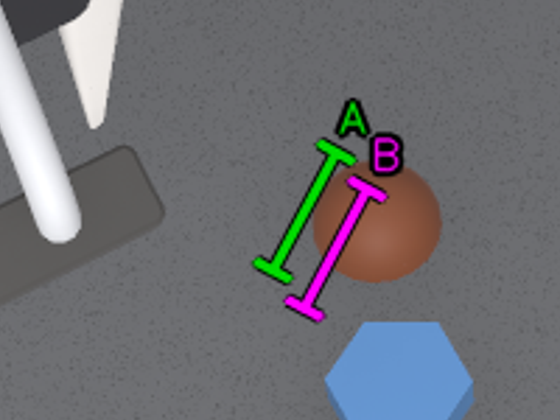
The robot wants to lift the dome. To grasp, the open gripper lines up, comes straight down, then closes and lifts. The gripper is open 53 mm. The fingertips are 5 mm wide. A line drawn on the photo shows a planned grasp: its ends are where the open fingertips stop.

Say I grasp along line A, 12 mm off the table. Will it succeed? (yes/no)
no
